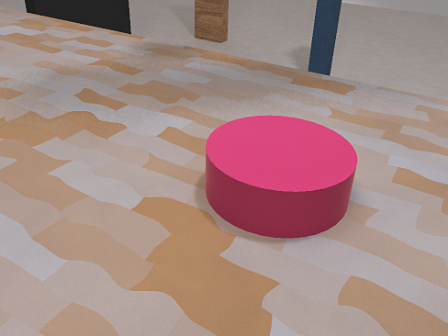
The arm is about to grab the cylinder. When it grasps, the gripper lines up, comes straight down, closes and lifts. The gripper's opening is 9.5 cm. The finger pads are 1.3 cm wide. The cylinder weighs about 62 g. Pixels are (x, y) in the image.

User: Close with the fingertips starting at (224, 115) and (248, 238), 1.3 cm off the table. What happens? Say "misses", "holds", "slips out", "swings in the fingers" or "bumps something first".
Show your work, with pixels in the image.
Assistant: Way in: clear.
The fingers overlap it by 0.9 cm from their tips.
Width at the pads: 5.7 cm
Once gripped, the pads press on it about 25° from head-on.
Weight: about 62 g
Center of mass: (278, 168), 2.0 cm horizontally from the middle of where it's gripped
The pads can hold that.
Answer: holds
